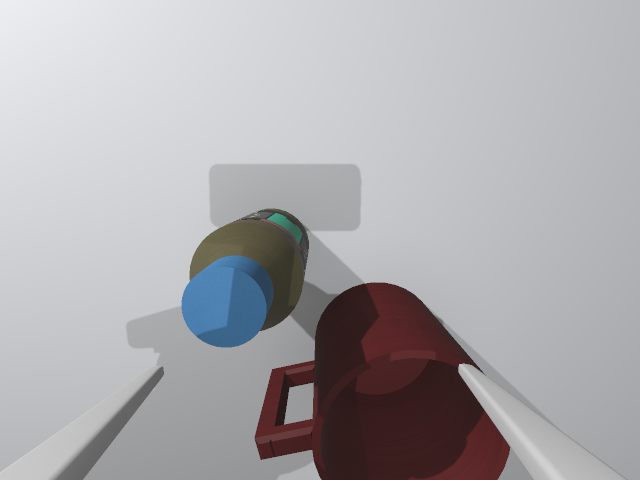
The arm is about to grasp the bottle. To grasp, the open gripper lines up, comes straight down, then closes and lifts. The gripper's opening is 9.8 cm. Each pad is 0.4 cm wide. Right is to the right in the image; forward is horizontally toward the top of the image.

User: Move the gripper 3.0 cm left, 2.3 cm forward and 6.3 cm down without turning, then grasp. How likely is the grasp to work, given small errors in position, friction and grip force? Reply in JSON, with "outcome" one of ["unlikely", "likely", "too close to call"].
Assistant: {"outcome": "likely"}

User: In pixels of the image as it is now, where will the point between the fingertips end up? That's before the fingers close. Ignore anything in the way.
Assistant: (254, 259)

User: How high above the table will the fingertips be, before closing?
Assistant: 5.1 cm
